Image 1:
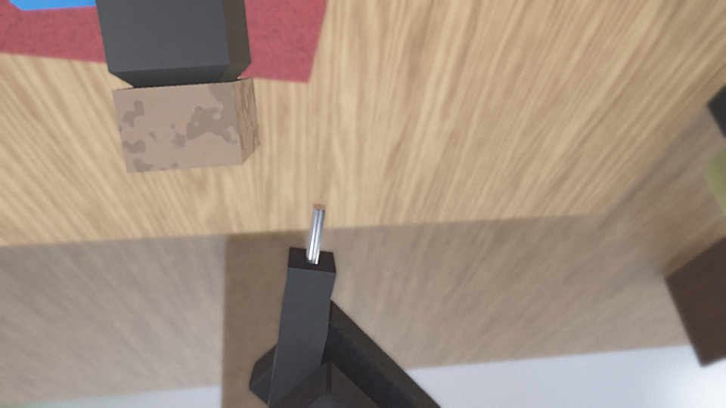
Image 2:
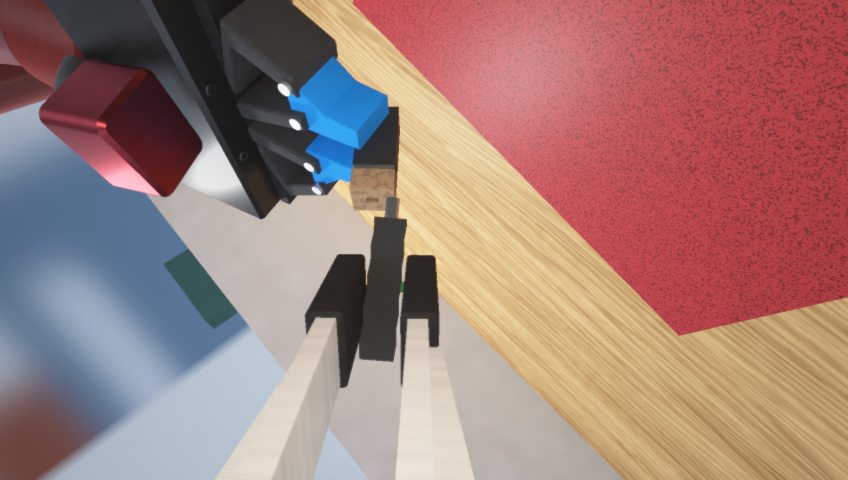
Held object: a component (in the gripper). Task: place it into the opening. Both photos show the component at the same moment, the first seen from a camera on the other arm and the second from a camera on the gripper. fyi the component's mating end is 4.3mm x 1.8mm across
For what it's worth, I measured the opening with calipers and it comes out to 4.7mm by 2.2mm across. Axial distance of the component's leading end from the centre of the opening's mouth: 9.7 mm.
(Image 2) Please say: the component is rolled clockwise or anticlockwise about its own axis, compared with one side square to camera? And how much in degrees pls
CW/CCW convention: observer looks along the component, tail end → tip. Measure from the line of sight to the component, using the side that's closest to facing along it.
Unclear from this view: somewhere between 12° clockwise and 20° anticlockwise. I'd look again from closer, or from another side.
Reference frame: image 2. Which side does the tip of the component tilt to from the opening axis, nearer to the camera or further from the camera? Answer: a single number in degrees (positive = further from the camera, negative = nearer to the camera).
-13
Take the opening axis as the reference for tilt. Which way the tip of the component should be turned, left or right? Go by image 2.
It should be turned to the left.
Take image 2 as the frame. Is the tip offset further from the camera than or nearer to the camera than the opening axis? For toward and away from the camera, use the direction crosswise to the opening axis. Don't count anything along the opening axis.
Nearer
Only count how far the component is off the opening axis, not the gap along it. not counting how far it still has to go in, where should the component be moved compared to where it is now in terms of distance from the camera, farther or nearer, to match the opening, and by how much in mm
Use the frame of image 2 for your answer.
farther, 14.4 mm
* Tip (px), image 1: [319, 206]
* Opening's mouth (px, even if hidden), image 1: [201, 157]
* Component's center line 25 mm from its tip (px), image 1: [296, 365]
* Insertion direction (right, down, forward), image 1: [-0.06, -0.96, -0.26]
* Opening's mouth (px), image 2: [373, 200]
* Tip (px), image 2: [393, 198]
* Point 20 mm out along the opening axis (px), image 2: [368, 248]
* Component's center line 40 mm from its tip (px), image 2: [379, 327]
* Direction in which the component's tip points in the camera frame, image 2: [0.07, -0.94, 0.33]
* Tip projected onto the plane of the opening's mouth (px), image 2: [394, 174]
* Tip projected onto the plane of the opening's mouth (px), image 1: [313, 139]
